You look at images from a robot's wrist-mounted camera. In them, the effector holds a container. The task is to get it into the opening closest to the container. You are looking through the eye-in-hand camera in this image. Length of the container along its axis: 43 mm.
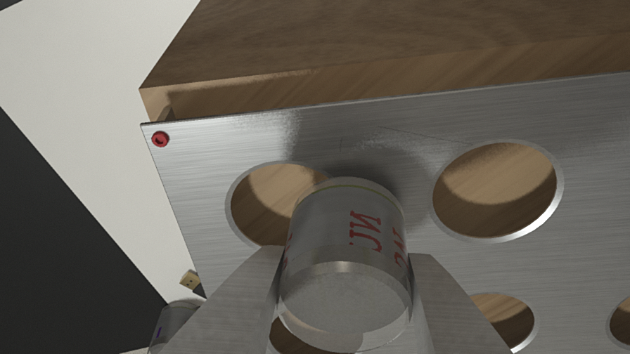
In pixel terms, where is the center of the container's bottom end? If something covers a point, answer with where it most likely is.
[347, 218]
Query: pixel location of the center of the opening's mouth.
[288, 213]
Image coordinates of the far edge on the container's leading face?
[344, 254]
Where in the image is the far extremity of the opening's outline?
[287, 254]
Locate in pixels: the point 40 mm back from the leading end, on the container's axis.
[343, 307]
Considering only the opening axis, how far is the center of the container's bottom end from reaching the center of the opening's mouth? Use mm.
3.2 mm
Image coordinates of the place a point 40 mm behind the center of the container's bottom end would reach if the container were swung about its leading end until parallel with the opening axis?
[349, 307]
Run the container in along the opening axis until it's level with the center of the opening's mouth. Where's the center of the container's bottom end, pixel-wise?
[347, 212]
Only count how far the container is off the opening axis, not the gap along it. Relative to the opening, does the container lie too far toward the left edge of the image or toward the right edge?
It lies too far toward the right edge.
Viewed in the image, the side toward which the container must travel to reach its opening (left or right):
Left
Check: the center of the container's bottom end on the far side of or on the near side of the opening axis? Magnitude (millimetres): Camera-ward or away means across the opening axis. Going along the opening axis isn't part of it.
near side, 1.6 mm
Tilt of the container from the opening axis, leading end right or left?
right
